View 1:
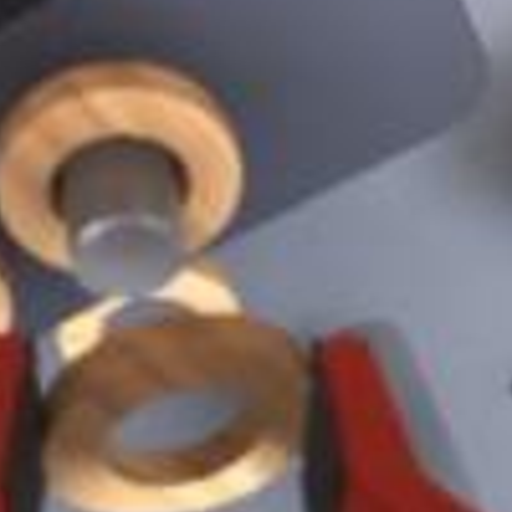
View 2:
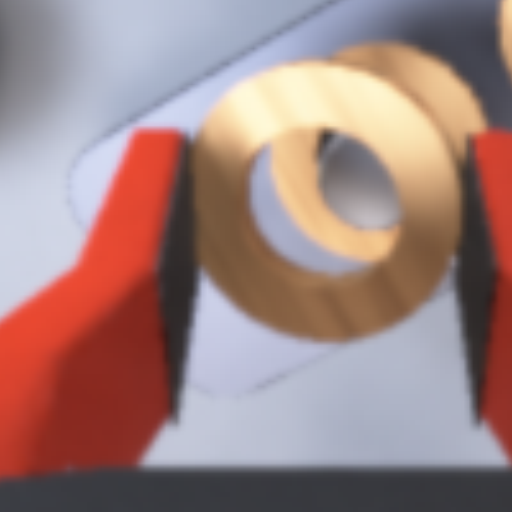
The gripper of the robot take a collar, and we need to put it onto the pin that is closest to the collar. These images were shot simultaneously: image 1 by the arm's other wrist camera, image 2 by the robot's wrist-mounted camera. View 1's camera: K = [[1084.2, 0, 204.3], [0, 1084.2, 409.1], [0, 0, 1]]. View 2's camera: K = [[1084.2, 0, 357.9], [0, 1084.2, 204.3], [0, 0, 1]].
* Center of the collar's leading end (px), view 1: (174, 403)
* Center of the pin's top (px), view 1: (129, 263)
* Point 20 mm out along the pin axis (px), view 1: (143, 372)
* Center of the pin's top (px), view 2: (371, 180)
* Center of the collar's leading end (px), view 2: (328, 196)
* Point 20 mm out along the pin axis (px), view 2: (358, 215)
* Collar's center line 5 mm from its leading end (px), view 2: (319, 205)
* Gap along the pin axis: 23.0 mm
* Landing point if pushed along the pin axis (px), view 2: (347, 157)
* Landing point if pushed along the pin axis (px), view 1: (156, 278)
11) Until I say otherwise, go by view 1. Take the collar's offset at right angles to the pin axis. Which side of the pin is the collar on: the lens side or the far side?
the far side
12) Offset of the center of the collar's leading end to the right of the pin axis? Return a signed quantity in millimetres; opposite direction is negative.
3.6
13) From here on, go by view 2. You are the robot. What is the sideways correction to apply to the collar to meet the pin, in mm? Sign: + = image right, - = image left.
+3.8 mm
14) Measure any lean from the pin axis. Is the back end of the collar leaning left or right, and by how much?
Left, 6°
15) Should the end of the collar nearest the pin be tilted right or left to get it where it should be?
left
